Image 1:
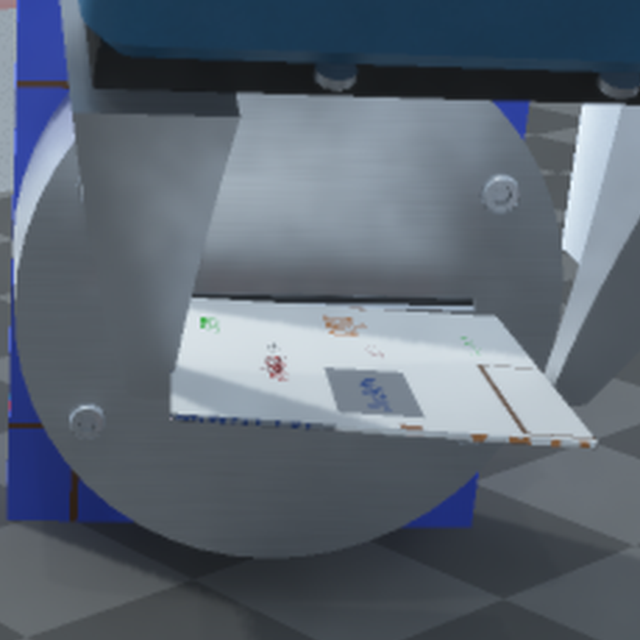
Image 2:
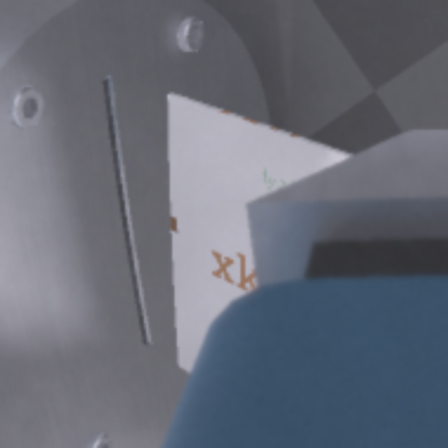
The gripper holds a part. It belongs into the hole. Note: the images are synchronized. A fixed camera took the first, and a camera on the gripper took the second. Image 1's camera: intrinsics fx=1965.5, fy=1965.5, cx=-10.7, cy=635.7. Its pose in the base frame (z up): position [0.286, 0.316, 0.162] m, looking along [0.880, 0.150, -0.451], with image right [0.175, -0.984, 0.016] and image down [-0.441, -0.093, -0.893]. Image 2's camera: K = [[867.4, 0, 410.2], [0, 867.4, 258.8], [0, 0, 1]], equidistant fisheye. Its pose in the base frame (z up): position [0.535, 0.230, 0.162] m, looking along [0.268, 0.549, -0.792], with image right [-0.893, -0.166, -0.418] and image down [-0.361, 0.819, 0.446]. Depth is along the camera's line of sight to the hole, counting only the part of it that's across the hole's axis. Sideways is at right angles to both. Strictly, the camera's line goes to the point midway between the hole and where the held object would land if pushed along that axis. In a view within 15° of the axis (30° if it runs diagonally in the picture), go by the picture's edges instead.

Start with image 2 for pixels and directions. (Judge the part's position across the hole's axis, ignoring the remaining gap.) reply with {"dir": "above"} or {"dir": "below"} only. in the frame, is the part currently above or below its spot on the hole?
{"dir": "below"}

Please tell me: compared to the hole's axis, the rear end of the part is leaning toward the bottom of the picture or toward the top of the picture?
Down

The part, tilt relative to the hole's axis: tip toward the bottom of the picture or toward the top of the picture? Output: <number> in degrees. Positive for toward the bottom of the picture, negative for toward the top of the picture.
-8.0

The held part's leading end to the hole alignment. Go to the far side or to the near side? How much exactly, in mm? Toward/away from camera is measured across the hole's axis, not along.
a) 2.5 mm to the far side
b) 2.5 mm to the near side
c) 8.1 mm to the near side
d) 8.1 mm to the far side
a

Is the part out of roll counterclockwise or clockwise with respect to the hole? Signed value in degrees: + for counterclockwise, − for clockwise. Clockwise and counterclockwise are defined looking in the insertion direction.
-1.5

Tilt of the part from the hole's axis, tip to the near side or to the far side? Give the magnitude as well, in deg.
Far side, 2.8 degrees

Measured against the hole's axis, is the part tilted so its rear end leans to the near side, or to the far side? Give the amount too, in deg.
Near side, 2.8 degrees

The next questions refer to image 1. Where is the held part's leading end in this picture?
(333, 308)

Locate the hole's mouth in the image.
(318, 301)

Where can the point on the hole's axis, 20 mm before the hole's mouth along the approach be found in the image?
(335, 336)

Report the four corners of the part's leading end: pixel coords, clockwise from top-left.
(181, 296), (487, 315), (487, 321), (181, 301)

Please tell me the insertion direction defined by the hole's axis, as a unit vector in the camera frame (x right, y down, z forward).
[0.01, -0.45, 0.89]

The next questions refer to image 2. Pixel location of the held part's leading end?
(172, 240)

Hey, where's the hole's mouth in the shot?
(126, 221)

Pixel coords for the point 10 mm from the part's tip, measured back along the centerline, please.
(215, 260)

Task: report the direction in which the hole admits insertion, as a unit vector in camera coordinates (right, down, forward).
[-0.91, -0.22, 0.36]

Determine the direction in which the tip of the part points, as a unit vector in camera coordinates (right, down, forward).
[-0.85, -0.34, 0.40]

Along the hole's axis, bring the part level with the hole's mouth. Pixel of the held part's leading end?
(116, 225)

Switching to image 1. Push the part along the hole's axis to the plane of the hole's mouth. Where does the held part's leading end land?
(322, 285)

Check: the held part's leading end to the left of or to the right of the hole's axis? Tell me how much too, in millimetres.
Right, 1.7 mm

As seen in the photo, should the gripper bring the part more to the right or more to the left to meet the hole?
It should bring it more to the left.
